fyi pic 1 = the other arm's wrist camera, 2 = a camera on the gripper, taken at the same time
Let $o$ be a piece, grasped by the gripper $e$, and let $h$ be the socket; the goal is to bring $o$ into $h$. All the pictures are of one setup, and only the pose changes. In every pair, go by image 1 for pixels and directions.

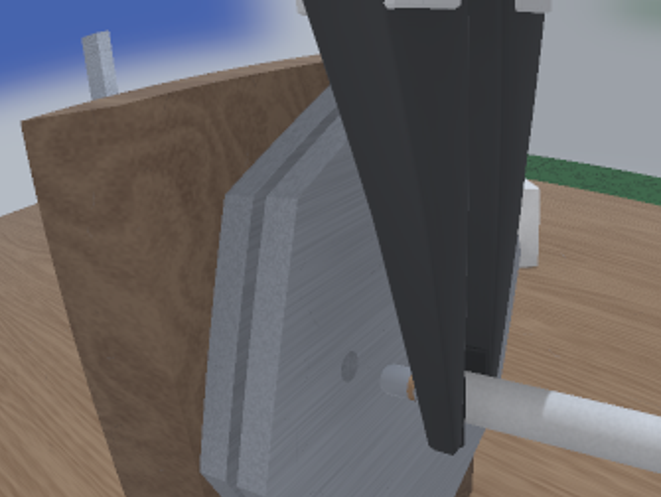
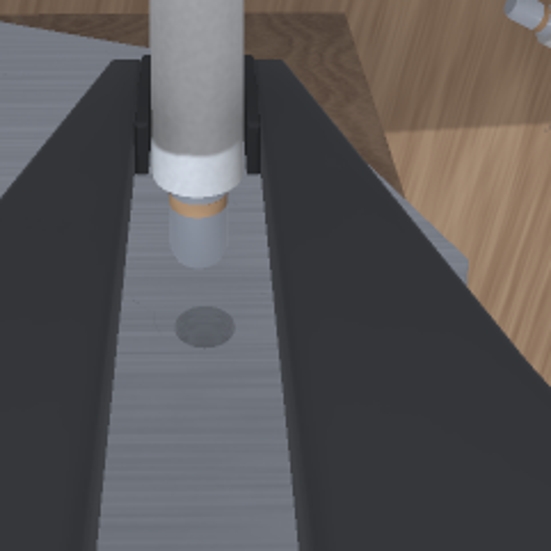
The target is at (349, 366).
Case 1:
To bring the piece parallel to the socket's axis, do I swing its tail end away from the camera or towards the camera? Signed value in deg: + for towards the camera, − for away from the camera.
0
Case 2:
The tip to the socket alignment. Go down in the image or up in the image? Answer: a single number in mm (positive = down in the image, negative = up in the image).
-0.5
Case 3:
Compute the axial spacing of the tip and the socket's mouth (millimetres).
7.6

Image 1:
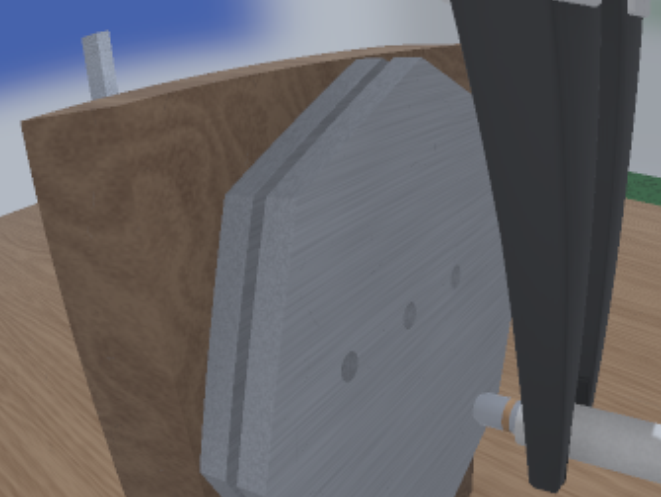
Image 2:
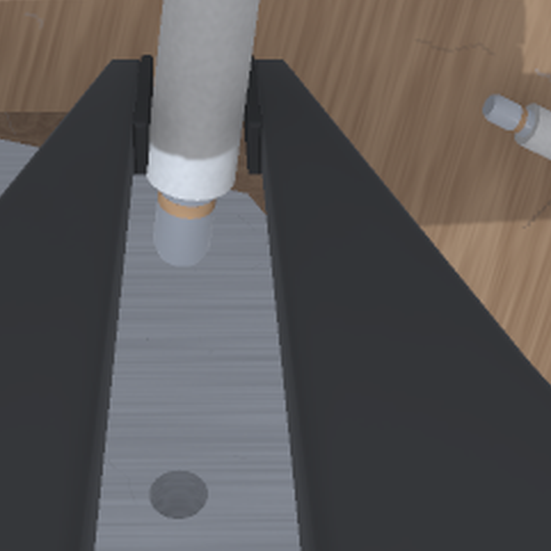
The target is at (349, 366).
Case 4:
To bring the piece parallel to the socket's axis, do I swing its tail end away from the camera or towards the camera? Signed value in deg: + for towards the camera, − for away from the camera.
-7
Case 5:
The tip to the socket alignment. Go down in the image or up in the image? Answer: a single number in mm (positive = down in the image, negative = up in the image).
-1.7
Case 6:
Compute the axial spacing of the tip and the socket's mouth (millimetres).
27.0

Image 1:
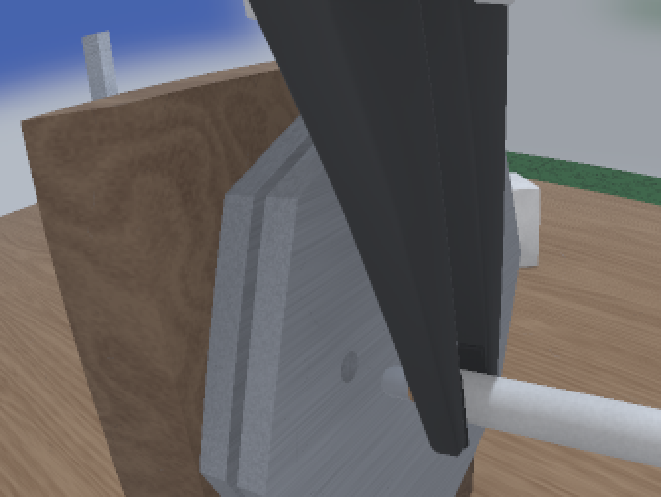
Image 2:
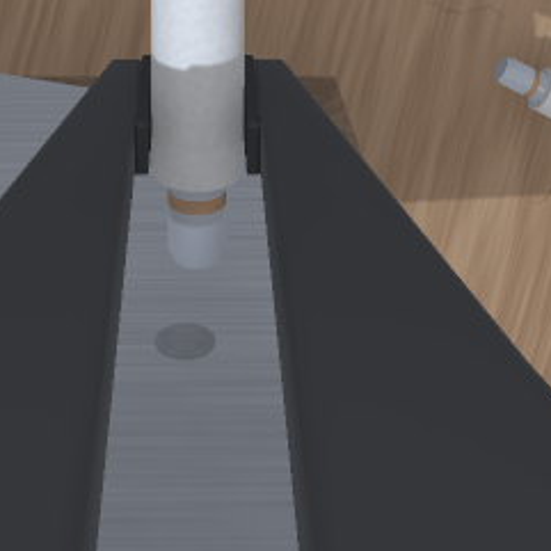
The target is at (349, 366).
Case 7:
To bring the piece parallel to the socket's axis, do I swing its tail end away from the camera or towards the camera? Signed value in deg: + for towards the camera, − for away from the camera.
-1
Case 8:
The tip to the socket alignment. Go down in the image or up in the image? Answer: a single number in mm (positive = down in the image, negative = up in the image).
-0.8
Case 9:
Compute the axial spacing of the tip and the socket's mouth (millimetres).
8.9

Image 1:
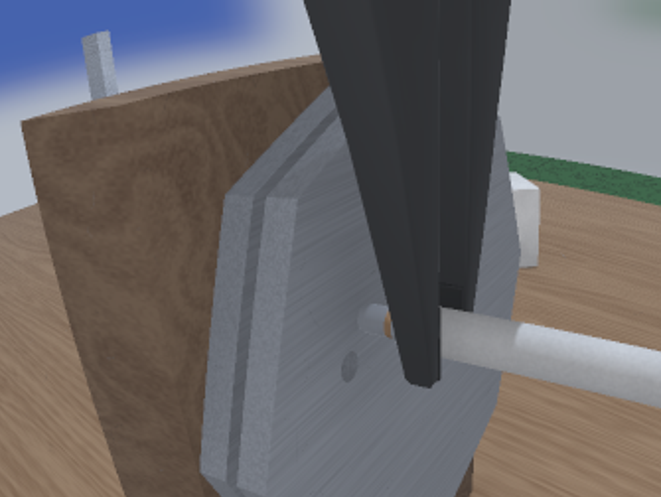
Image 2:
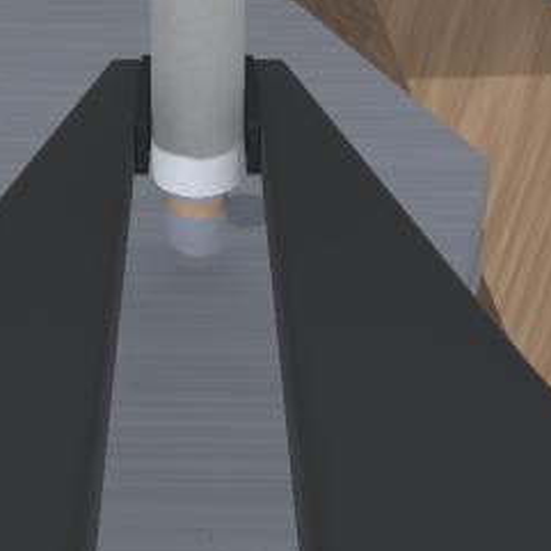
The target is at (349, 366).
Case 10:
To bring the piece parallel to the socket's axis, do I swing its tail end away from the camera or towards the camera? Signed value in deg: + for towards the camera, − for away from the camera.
1
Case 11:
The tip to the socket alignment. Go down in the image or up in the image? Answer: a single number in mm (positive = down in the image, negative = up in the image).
9.9
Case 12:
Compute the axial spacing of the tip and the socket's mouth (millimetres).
0.6
